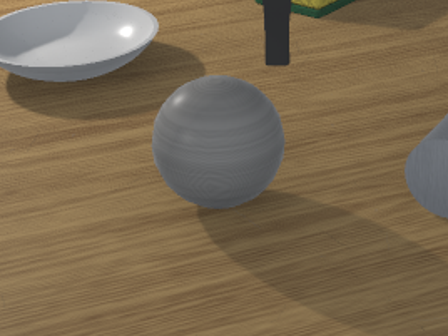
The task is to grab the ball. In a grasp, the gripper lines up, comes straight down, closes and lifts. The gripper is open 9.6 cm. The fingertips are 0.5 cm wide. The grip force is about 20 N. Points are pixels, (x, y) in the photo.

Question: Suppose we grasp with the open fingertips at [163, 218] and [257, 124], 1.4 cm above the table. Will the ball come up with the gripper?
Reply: Yes.
